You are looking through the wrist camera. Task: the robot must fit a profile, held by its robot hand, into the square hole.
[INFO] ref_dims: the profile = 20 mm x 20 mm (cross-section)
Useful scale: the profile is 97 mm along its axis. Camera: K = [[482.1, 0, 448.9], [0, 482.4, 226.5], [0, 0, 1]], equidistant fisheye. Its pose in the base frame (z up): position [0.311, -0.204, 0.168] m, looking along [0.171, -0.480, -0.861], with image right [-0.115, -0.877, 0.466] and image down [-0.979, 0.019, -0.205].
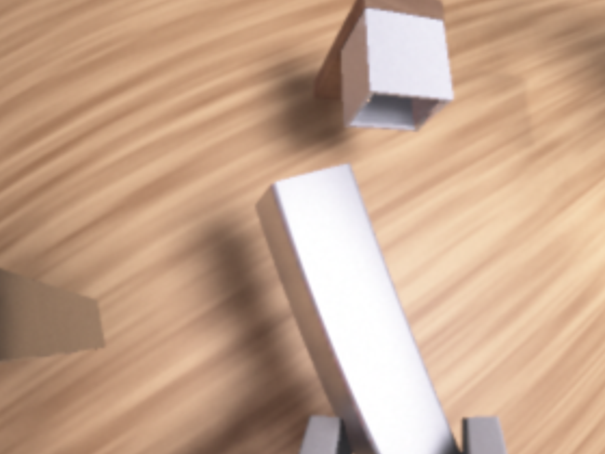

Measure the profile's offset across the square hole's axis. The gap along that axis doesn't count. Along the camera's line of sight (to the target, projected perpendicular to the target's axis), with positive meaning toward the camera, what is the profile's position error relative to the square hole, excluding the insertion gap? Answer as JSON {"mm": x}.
{"mm": 20.3}

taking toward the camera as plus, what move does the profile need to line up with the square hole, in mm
-20.3 mm

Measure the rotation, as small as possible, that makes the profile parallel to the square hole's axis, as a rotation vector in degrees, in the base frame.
[0, 2, -17]

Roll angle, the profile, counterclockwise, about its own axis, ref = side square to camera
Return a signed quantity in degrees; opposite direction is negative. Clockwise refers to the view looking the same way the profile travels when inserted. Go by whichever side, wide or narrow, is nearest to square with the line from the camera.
-20

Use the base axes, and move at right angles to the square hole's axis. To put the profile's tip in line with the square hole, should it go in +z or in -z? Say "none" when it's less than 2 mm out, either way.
-z

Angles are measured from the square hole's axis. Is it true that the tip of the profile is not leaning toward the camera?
No

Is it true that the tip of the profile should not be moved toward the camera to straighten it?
Yes

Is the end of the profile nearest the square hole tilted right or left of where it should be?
left

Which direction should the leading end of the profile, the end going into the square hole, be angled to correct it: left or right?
right

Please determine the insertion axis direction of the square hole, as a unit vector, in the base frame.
[1.00, 0.00, 0.00]

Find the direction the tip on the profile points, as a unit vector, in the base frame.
[0.96, 0.29, 0.03]

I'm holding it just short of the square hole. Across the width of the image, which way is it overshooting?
To the left.

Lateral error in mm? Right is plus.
-26.4 mm

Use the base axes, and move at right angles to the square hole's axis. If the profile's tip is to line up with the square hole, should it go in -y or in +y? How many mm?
-y, 31.5 mm
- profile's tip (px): (300, 185)
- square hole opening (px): (396, 113)
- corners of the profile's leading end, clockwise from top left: (270, 183), (352, 162), (324, 186), (253, 206)
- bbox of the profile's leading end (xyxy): [253, 162, 352, 206]
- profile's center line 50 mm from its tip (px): (374, 383)
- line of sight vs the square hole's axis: 66°
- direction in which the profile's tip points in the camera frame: [-0.35, -0.94, 0.00]
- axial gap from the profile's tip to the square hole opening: 25.9 mm
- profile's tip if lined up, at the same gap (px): (404, 197)
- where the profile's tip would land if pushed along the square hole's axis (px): (298, 87)
